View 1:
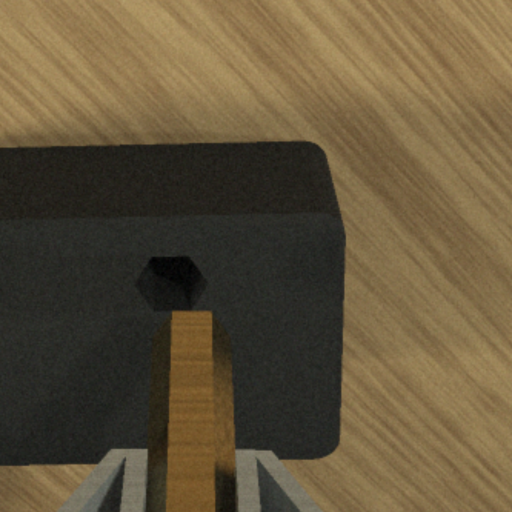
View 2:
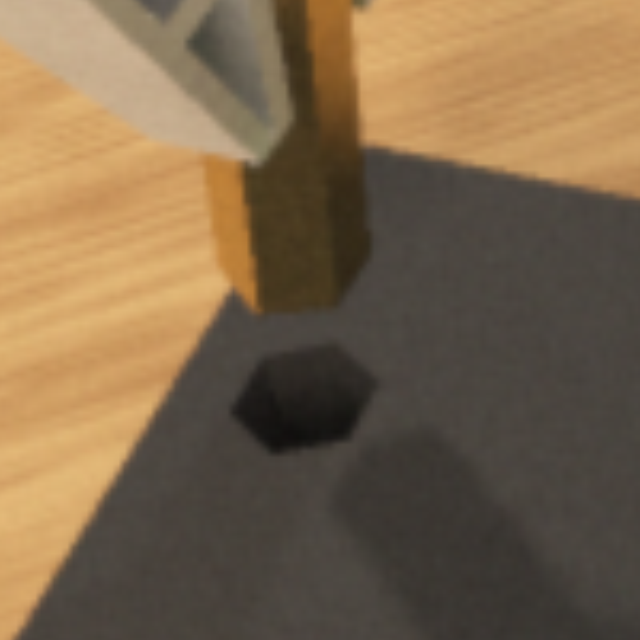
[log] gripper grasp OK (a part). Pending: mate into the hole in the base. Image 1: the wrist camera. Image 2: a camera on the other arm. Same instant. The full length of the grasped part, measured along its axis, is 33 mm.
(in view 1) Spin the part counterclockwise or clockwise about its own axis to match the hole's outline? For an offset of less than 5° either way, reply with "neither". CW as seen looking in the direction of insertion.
neither
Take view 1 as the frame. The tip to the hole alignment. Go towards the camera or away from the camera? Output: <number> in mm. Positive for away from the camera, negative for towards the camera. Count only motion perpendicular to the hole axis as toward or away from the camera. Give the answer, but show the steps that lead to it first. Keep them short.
View 1: tip at [191, 332], hole at [171, 284]
View 2: tip at [295, 266], hole at [304, 397]
Let g be the gap along the axis, d the offset away from view 1's camera, and s the offset to the right in view 1
s ≈ 2.7 mm
In view 1 it looks 5.5 mm out along the axis: 0.59 g + 0.81 d - 0.01 s = 5.5
In view 2 it looks 7.8 mm out along the axis: 0.68 g - 0.49 d + 0.55 s = 7.8
Solving: g = 9.3 mm, d = 0.0 mm
So: 0.0
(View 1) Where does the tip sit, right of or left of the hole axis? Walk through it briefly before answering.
Tip at [191, 332], hole at [171, 284]
Gap along the axis ≈ 9.4 mm
Pushed straight in, it lands at [192, 284]
Its miss has a component of 21.0 px right
Scale that way ≈ 7.75 px/mm
Offset = 21.0 / 7.75 = 2.7 mm
So: Right
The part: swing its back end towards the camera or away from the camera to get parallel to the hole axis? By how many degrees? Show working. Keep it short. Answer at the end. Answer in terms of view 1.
Tip at [191, 332]
20 mm back along its center line: [190, 484]
If it were straight, that would be at [190, 463]
The difference has a component of 22.7 px away from the camera
At about 7.71 px/mm, that's 22.7 / 7.71 = 2.9 mm
Its back end leans asin(2.9 / 20) = 8° that way, so its tip points towards the camera
So: 8° towards
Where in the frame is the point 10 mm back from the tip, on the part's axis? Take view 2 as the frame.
[283, 158]
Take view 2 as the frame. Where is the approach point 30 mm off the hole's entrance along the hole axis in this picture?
[196, 51]
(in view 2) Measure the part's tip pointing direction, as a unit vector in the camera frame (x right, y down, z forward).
[-0.05, 0.63, 0.78]
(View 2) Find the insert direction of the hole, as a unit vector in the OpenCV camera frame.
[0.09, 0.66, 0.74]
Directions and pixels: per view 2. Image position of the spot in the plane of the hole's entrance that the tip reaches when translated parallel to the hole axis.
[325, 366]
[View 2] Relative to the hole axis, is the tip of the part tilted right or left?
Left
